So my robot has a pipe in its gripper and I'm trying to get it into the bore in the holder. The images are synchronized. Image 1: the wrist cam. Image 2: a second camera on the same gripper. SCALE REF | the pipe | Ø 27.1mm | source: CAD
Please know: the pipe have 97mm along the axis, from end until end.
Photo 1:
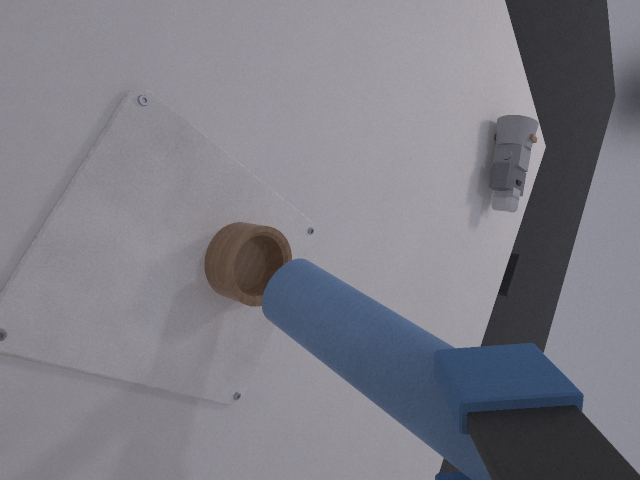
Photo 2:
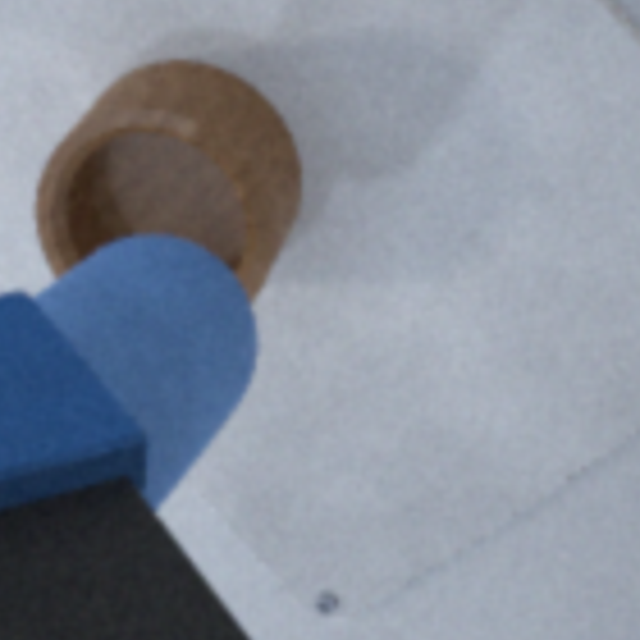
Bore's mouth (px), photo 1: [262, 266]
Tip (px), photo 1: [289, 290]
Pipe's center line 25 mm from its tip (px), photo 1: [337, 323]
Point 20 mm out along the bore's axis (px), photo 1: [292, 274]
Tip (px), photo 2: [153, 342]
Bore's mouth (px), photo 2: [151, 229]
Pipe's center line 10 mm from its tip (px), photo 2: [130, 365]
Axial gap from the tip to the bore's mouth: 30 mm
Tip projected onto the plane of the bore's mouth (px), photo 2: [220, 233]
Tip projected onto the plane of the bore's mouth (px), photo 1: [243, 276]
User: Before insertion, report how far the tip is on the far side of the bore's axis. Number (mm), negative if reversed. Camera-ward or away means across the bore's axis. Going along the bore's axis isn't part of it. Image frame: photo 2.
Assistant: -6
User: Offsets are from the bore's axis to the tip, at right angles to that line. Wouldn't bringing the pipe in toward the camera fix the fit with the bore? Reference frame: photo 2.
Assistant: No
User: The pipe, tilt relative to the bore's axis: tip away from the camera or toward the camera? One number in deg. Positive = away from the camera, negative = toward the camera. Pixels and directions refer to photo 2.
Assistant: 14
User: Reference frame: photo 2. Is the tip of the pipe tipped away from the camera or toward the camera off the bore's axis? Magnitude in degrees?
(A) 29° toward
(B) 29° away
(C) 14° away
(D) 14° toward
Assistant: C
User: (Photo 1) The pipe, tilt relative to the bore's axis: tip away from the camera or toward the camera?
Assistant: Toward
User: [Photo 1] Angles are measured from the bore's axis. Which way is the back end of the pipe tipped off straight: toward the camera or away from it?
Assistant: The back end is tipped away from the camera.
